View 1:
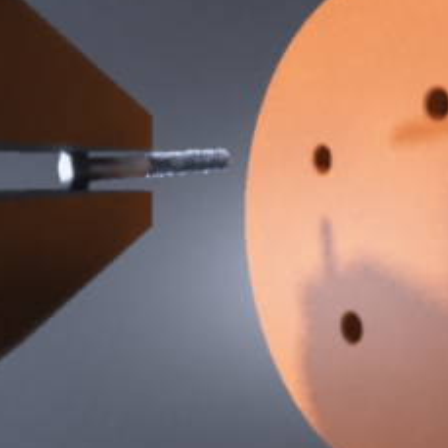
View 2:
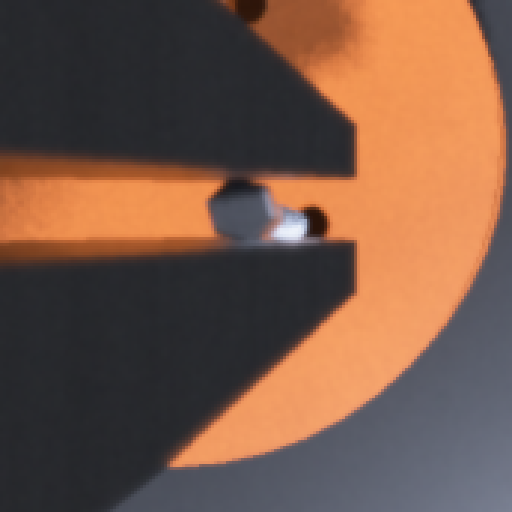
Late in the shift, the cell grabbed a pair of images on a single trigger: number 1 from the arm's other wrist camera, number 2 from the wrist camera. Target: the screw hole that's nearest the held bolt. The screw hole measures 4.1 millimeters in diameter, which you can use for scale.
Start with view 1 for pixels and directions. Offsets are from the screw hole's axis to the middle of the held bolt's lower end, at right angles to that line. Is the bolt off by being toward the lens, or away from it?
Away from the lens, 1.4 mm.

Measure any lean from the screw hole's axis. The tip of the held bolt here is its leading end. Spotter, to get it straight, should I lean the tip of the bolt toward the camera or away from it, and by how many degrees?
Away from the camera, 2°

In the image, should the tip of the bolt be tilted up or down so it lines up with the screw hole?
down

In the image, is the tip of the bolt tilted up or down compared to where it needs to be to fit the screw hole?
up

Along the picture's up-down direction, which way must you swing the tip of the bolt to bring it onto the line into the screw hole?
Downward
